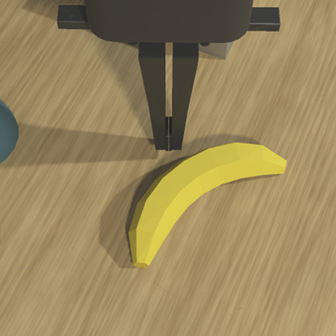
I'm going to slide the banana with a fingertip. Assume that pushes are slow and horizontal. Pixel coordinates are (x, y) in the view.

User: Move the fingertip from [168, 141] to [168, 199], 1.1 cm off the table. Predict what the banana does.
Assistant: It slides, and turns counterclockwise by about 25° (seen from above).
